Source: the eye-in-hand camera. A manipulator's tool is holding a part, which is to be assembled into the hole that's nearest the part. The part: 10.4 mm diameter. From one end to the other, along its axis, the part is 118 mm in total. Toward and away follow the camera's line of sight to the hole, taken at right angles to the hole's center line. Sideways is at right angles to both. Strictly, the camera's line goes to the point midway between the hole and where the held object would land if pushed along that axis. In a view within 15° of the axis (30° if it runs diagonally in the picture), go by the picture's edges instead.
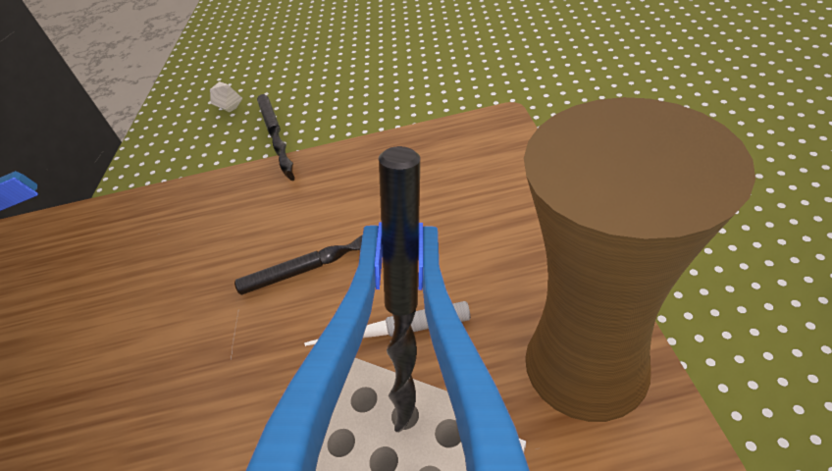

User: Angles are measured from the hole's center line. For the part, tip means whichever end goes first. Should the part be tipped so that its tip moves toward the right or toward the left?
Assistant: Its tip should move toward the right.
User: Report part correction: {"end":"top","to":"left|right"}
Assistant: {"end":"top","to":"left"}
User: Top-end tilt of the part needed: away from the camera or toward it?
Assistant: The top end needs tilting 6° toward the camera.
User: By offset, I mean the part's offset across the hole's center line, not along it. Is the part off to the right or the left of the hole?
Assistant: It's off to the left.
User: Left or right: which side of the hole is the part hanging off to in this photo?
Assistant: left
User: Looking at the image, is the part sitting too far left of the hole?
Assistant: Yes
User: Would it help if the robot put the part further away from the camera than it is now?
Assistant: Yes
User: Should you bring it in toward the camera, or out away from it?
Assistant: Out away from it
